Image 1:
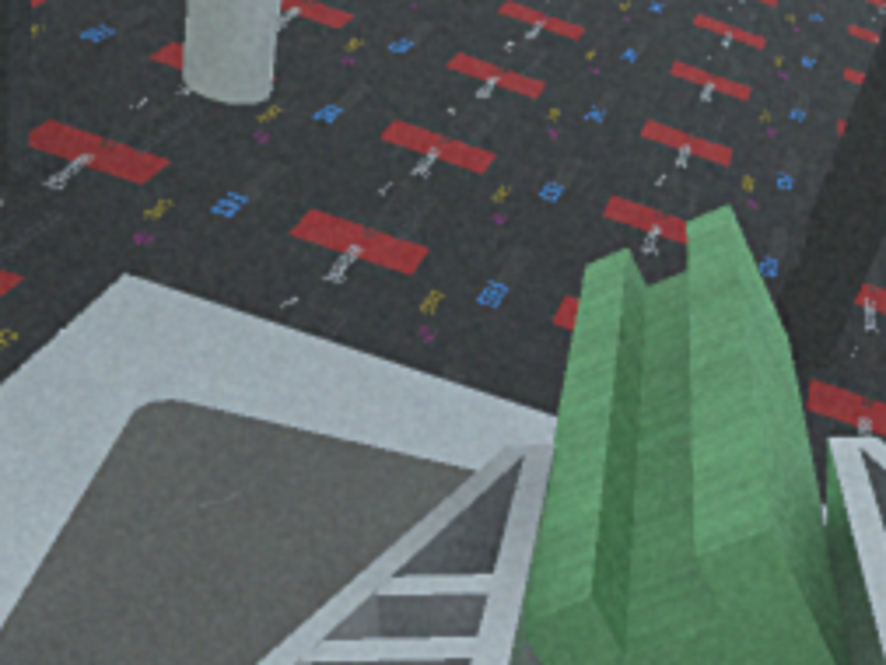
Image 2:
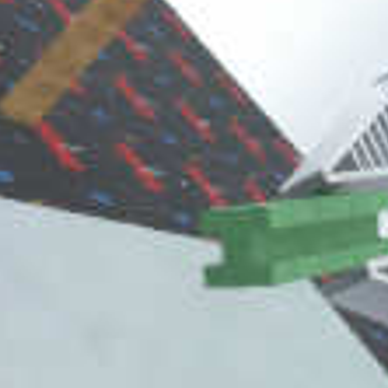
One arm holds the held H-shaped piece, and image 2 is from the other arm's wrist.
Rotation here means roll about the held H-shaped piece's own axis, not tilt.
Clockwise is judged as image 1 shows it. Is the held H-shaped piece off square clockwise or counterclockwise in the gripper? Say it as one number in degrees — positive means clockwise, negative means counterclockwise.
-23
